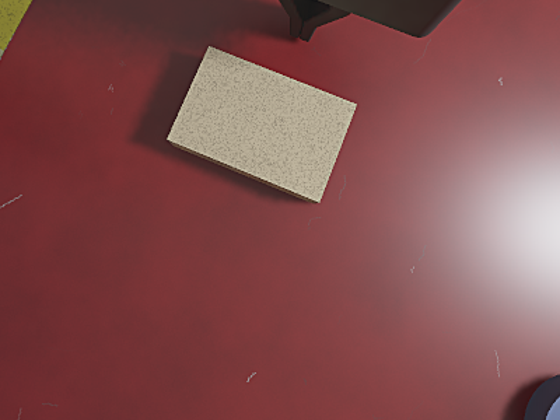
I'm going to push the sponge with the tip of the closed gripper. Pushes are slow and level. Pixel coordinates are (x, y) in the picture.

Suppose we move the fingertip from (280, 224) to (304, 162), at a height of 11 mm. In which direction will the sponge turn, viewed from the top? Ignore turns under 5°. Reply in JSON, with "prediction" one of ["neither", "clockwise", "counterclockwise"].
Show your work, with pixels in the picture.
In the picture, it goes mostly up.
The center of mass is at (262, 126).
The push's line passes right of the center of mass.
Pushing up, right of the center of mass, turns it counterclockwise.
Answer: {"prediction": "counterclockwise"}
